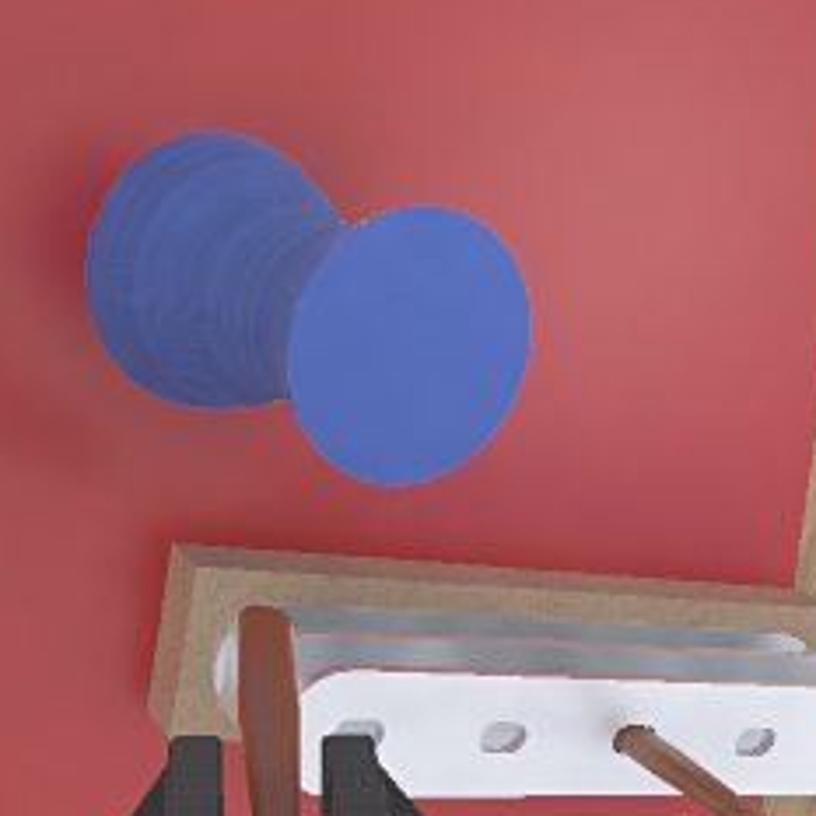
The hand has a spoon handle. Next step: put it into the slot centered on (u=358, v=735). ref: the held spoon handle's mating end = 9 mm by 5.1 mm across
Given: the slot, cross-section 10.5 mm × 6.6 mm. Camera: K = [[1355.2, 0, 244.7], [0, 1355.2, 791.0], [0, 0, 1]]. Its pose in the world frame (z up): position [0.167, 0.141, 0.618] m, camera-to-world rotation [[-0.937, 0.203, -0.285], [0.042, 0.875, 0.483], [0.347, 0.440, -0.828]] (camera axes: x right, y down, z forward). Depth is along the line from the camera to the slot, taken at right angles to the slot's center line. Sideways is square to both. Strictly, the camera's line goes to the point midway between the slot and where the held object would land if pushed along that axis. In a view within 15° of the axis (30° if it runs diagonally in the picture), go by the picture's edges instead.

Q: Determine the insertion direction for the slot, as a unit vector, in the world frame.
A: [0.00, 0.00, -1.00]
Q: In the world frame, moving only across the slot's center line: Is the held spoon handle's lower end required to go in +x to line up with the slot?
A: no
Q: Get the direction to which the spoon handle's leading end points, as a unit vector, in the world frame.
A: [-0.34, 0.06, -0.94]
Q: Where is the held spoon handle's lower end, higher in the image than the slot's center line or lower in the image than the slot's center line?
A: higher
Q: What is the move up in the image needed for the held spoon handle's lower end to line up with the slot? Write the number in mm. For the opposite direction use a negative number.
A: -3.9
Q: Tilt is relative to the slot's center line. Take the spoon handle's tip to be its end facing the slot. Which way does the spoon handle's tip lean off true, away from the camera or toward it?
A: Away
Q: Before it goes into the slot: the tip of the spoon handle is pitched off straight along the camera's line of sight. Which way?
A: Away from the lens
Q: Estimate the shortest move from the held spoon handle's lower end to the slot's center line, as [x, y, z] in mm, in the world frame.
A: [-18.3, 27.6, 0.0]
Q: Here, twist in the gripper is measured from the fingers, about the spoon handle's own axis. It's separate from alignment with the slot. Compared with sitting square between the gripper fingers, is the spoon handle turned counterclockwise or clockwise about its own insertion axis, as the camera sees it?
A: Clockwise
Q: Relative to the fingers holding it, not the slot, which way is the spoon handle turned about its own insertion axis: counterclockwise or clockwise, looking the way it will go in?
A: Clockwise
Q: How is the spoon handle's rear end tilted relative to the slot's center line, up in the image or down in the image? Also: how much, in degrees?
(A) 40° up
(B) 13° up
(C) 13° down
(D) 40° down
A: C
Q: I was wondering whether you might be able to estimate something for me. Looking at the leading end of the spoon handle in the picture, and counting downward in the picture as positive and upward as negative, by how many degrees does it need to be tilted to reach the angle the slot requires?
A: +13°
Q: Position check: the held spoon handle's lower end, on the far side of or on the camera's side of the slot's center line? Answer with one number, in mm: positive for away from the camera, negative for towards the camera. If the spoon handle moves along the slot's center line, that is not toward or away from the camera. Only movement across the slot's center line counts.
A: -32.9
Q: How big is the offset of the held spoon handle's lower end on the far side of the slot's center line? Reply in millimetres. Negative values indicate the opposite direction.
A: -32.9
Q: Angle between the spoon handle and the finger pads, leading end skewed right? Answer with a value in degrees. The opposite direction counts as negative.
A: 0
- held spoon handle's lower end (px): x=263, y=614
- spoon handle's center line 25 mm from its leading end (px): x=266, y=665
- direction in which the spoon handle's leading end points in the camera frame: [-0.01, -0.43, 0.90]
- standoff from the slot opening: 1.9 mm
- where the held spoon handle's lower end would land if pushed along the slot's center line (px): x=259, y=610
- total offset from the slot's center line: 33.1 mm
